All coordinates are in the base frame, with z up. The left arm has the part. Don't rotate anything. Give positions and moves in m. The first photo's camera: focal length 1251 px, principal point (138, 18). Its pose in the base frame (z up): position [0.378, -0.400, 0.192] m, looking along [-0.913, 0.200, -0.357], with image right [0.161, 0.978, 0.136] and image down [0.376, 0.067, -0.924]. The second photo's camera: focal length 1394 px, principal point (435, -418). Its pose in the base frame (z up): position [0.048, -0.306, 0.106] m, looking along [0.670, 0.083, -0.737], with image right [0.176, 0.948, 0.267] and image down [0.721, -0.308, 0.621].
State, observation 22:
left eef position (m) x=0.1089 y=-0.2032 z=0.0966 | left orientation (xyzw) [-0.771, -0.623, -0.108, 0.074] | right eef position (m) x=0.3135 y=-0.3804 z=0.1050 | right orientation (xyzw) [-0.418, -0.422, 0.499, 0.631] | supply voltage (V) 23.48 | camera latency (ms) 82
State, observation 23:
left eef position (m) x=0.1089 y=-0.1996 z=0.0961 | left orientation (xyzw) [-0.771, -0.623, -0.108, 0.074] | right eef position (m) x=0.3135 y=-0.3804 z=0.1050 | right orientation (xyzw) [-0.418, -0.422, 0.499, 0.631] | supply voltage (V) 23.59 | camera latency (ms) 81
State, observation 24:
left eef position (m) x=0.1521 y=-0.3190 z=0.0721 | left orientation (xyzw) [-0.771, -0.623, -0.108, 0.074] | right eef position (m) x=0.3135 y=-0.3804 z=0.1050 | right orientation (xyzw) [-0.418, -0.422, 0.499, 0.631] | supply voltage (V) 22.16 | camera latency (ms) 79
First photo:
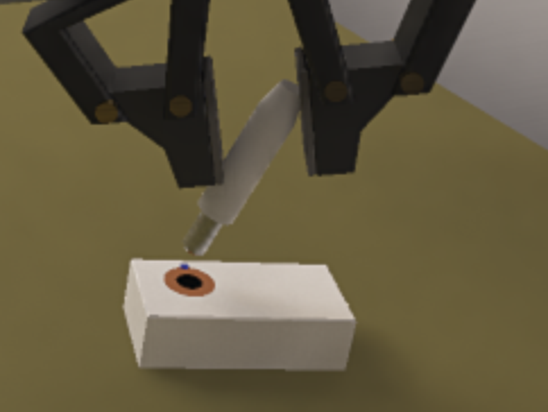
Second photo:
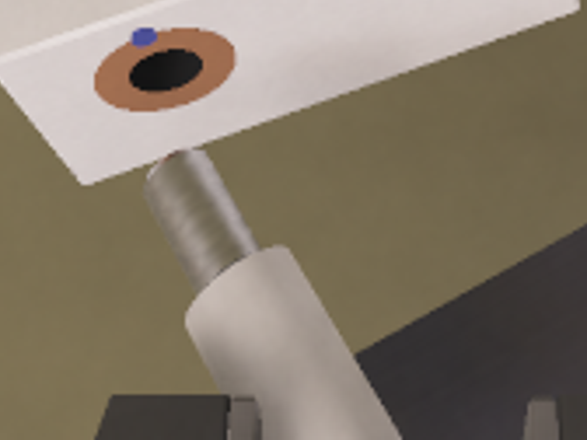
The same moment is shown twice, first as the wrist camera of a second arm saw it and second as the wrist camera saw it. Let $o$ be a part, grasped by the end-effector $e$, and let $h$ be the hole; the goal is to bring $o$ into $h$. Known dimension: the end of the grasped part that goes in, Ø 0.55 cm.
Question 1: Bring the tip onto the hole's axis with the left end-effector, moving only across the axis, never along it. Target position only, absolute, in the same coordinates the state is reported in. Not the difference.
x=0.1522 y=-0.3183 z=0.0721
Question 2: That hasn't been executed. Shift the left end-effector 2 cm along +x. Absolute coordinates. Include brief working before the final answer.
Now at x=0.1521 y=-0.3190 z=0.0721
Move by x=0.0200 y=0.0000 z=0.0000
x: 0.1521 + 0.0200 = 0.1721
y: -0.3190 + 0.0000 = -0.3190
z: 0.0721 + 0.0000 = 0.0721
Final answer: x=0.1721 y=-0.3190 z=0.0721
